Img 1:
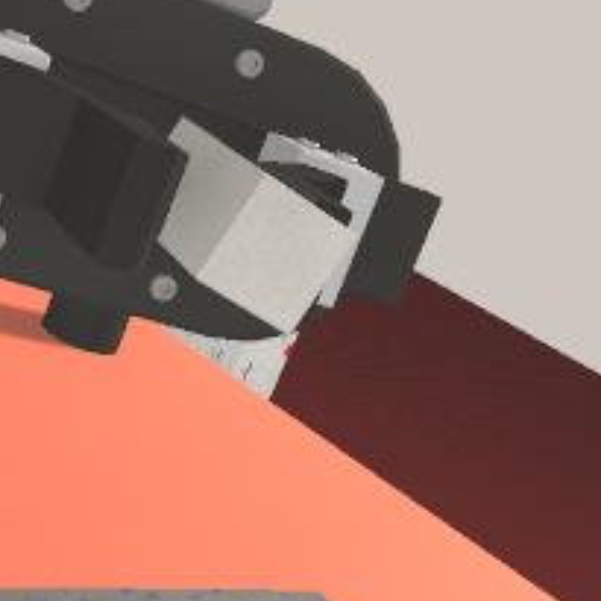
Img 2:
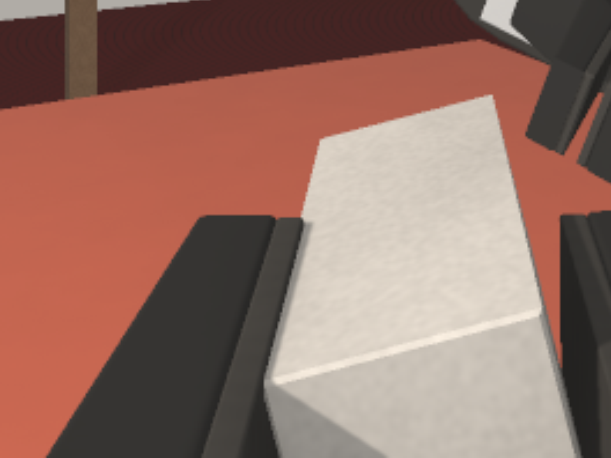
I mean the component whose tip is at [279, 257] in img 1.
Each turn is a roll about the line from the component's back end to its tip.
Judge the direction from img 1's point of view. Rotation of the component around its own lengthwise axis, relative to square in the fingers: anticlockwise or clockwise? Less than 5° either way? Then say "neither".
clockwise
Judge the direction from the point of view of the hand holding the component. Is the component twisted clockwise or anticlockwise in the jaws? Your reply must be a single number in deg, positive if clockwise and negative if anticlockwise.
-14
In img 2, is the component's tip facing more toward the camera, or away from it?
away
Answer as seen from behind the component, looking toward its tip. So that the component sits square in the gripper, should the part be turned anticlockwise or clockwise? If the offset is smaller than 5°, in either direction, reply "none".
clockwise
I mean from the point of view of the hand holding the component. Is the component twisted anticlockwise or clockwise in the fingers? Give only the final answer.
anticlockwise
